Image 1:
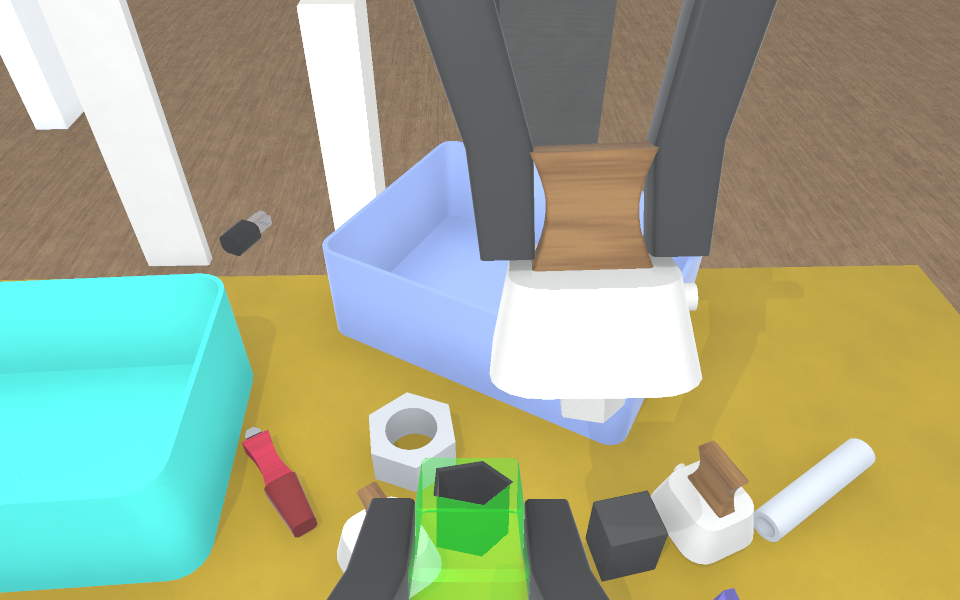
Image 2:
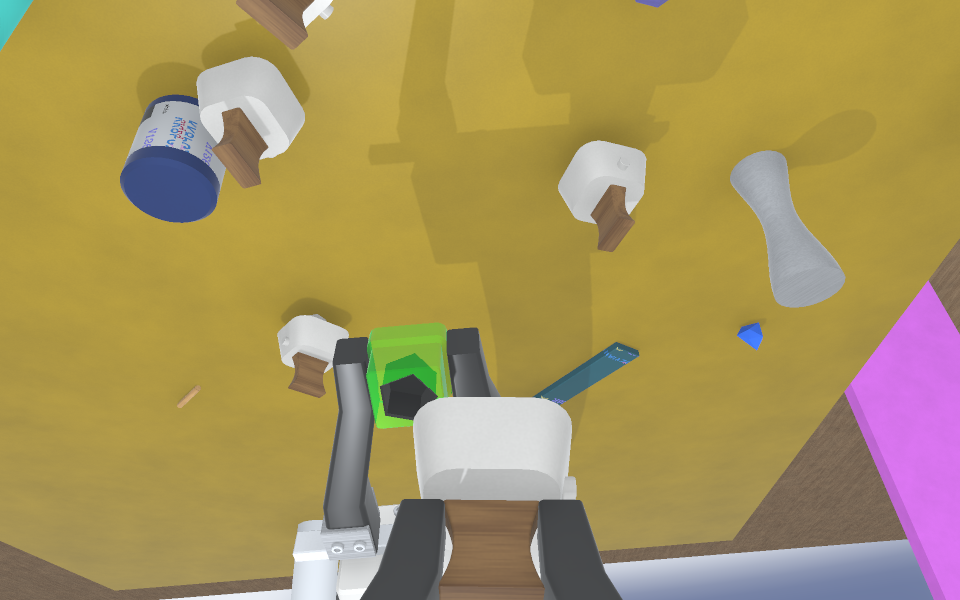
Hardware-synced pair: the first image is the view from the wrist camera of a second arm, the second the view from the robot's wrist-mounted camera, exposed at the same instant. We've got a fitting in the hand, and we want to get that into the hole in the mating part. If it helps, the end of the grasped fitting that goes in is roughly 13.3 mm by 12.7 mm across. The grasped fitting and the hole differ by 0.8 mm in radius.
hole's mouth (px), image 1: (470, 481)
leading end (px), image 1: (589, 406)
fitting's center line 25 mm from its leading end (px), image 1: (590, 288)
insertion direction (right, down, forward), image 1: [-0.01, 0.96, 0.27]
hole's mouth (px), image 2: (407, 398)
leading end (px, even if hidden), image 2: (492, 418)
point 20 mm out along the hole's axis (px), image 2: (402, 445)
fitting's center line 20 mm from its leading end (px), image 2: (492, 477)
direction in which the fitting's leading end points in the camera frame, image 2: [0.02, -0.55, 0.84]
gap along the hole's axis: 15.4 mm
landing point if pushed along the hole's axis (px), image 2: (489, 384)
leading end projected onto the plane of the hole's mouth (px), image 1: (584, 475)
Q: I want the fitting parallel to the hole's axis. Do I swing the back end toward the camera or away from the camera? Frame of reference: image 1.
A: away
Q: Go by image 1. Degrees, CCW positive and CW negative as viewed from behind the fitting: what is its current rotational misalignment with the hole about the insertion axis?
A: -4°
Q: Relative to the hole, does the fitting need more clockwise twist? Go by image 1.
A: No.
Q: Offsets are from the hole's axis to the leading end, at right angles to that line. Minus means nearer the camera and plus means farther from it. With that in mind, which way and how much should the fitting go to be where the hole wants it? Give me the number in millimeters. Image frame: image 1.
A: -4.9 mm
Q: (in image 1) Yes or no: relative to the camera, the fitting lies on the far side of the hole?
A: Yes
